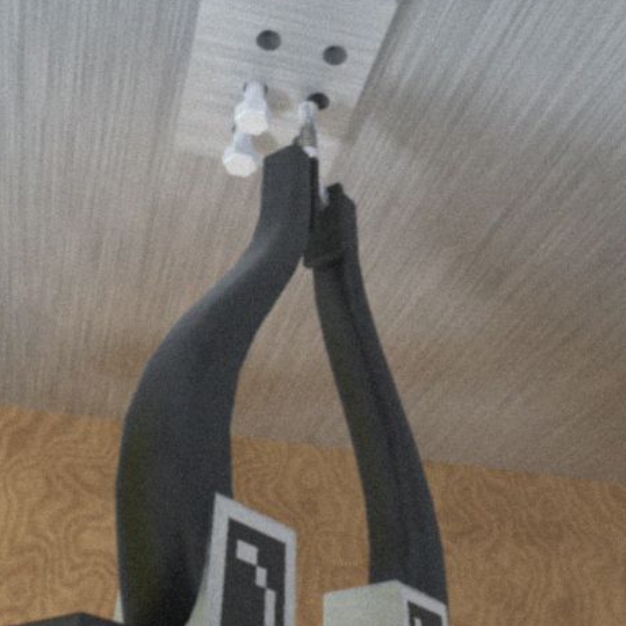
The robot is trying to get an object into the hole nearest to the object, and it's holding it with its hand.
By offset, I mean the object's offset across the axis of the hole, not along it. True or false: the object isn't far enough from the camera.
False
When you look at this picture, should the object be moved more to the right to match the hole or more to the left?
right
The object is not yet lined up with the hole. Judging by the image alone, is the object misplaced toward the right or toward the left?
Toward the left
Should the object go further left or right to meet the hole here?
right
